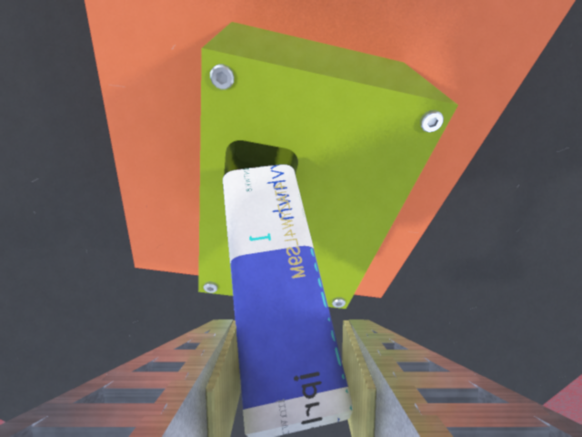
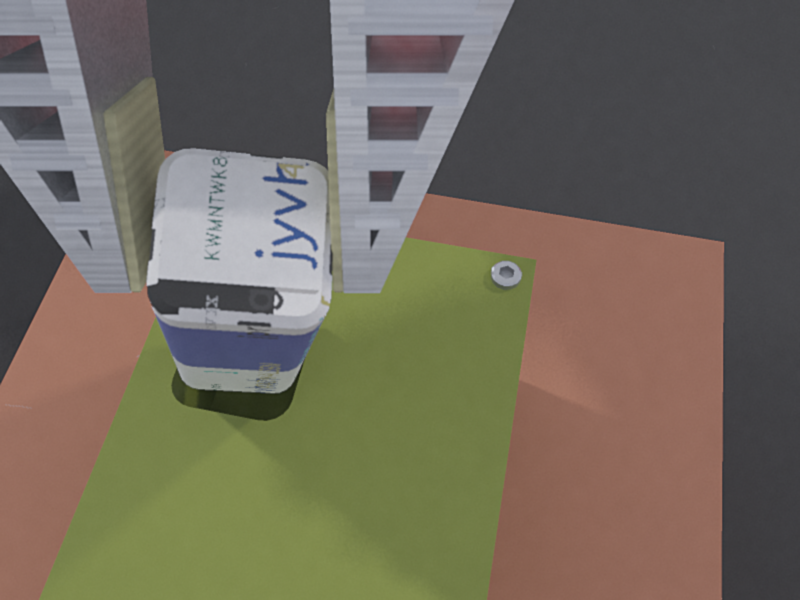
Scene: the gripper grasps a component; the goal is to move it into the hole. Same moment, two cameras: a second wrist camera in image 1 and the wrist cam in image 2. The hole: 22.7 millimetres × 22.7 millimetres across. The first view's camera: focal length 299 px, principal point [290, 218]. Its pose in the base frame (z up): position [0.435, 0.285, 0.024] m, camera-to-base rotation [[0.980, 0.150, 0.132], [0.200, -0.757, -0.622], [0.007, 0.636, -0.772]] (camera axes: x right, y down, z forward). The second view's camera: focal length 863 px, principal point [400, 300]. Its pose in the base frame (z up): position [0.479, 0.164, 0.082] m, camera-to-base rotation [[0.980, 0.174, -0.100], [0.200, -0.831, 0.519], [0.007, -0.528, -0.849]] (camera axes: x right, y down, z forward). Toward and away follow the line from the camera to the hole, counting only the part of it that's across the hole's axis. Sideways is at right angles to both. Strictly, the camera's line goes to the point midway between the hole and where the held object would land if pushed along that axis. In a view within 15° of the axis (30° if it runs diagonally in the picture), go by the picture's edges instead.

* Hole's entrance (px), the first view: [259, 176]
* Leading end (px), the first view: [259, 187]
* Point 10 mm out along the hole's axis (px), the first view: [257, 193]
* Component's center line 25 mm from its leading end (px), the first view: [272, 262]
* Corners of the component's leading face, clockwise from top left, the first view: [225, 171], [289, 163], [288, 200], [234, 207]
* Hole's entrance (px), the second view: [242, 358]
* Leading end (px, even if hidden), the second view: [240, 335]
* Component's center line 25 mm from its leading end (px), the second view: [241, 304]
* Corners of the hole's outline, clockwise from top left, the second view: [203, 297], [317, 318], [285, 425], [163, 401]
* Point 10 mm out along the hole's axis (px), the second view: [234, 332]
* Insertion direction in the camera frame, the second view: [-0.01, 0.53, 0.85]
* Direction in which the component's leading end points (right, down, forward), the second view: [-0.18, 0.23, 0.96]
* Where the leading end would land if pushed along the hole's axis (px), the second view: [246, 355]
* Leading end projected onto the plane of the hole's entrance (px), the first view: [261, 174]
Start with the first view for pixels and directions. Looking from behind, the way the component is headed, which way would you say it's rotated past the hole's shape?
Counterclockwise.
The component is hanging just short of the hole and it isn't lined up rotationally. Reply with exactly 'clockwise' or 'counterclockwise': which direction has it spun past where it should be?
counterclockwise
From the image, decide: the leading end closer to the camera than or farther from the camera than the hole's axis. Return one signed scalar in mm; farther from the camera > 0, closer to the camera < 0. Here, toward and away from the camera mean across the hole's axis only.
-0.8
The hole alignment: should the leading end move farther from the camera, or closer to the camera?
Farther
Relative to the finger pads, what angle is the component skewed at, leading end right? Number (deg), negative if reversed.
-10.6
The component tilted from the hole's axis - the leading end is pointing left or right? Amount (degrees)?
13.4° left
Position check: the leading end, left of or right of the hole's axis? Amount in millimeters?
0.6 mm right
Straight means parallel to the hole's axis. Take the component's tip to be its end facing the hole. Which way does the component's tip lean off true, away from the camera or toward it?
Toward
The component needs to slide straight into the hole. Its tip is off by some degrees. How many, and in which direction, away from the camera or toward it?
16.5 degrees, toward the camera.
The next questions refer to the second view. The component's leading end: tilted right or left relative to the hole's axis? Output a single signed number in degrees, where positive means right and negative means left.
-3.3
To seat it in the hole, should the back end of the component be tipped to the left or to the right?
left
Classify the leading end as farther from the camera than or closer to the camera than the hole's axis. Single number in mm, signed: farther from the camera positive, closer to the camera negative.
0.4
